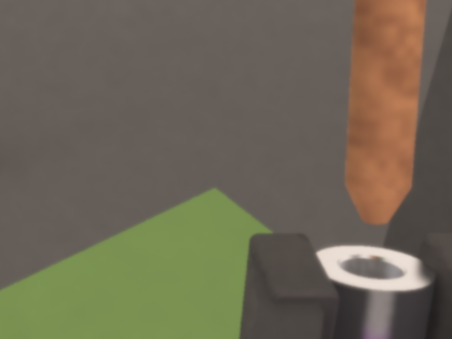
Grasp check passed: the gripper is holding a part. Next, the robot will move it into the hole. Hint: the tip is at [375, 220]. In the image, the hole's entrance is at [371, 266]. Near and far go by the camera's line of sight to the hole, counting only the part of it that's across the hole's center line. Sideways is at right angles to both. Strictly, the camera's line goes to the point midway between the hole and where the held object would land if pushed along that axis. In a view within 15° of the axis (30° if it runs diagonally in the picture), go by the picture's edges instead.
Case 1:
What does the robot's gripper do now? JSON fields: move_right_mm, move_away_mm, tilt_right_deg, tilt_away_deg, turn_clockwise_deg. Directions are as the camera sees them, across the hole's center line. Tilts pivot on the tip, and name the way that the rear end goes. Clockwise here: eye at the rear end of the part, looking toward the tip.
{"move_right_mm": 0.2, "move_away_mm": 6.7, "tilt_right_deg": 3, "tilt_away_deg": 0, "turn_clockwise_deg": 0}
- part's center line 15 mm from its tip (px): [383, 94]
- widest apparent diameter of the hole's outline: 65 px
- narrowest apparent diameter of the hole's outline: 21 px
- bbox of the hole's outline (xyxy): [340, 255, 404, 278]
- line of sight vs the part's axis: 72.9°
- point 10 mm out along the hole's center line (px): [380, 193]
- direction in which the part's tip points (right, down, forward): [0.04, 0.96, 0.27]
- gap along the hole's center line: 8 mm
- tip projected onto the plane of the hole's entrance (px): [367, 285]
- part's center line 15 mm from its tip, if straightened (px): [390, 94]
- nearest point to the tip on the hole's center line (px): [378, 205]
